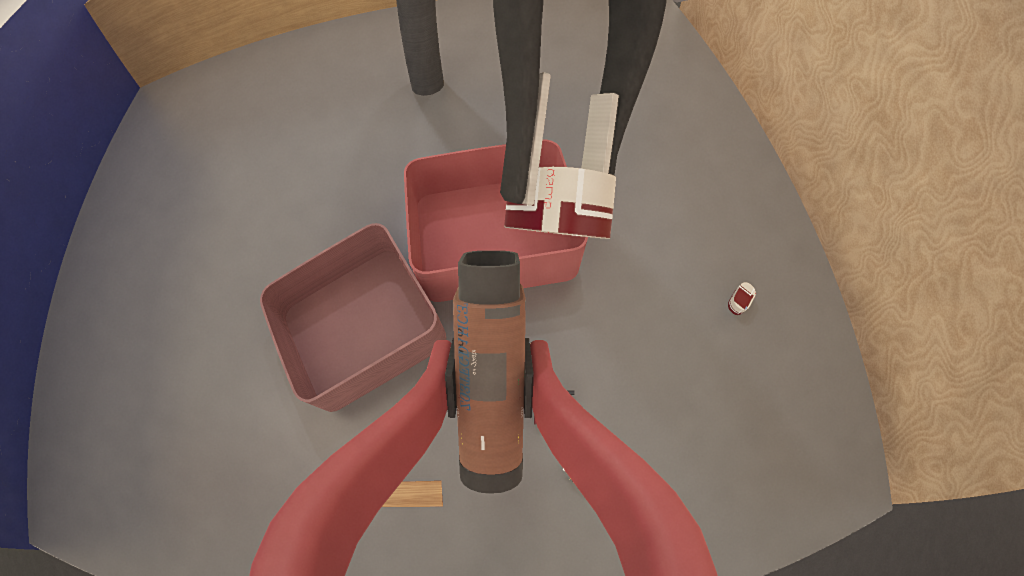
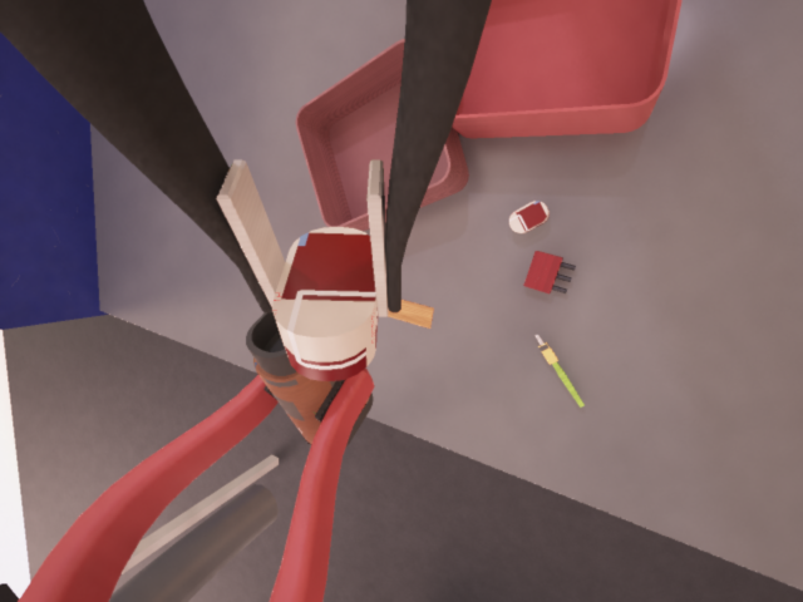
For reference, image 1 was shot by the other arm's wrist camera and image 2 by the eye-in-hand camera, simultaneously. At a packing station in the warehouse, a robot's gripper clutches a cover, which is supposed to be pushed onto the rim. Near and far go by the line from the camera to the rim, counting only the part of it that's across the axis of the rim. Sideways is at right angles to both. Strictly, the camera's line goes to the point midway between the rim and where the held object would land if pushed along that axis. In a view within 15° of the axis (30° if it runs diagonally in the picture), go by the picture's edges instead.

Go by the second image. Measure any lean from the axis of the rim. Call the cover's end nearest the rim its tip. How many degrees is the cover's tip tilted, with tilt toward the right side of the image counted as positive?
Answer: -6.6°
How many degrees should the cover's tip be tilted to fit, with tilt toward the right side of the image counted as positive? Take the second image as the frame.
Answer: 6.6°
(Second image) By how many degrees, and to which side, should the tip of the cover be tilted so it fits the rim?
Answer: 6.6° to the right
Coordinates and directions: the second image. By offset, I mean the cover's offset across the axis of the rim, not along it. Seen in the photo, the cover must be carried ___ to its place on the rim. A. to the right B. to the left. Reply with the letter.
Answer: B
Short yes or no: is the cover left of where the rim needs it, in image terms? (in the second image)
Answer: No
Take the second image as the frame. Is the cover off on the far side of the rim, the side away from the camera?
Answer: No
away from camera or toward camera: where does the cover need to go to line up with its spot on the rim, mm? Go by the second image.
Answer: away from camera, 16 mm
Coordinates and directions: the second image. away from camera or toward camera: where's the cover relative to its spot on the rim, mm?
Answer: toward camera, 16 mm
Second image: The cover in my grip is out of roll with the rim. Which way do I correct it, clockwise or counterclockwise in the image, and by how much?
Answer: Clockwise, by 28.1°.
